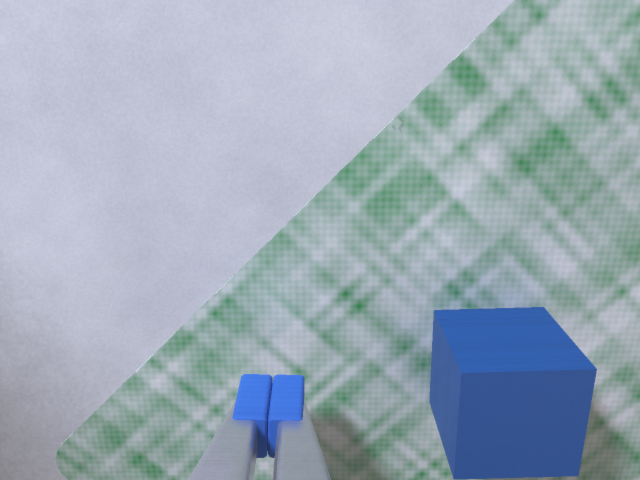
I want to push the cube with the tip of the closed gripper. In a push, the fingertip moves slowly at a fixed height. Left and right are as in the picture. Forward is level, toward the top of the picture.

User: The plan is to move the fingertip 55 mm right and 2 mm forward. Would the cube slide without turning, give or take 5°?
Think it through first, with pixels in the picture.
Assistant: The push goes from [273, 392] to [466, 386].
In the picture, it goes mostly right.
The center of mass is at [501, 387].
The push's line passes through the center of mass.
Pushing right, through the center of mass, slides it with almost no turn.
Answer: Yes
